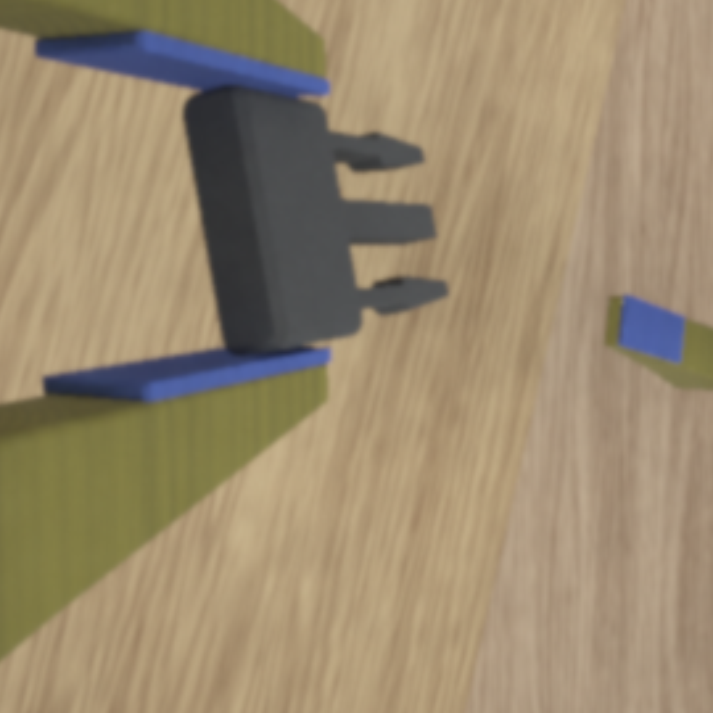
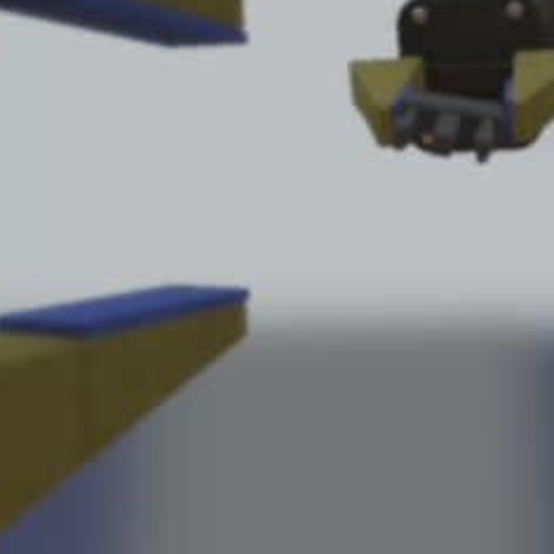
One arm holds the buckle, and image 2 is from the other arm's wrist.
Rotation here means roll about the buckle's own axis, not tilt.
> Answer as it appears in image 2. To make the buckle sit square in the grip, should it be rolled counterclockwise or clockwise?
Counterclockwise

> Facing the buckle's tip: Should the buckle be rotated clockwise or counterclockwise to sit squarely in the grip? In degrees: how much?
11° counterclockwise

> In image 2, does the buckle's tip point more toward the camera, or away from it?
Toward

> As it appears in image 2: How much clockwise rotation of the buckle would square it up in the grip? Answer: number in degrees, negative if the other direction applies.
-11

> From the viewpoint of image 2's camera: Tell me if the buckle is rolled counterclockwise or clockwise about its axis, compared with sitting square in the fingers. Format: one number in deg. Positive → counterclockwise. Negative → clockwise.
-11
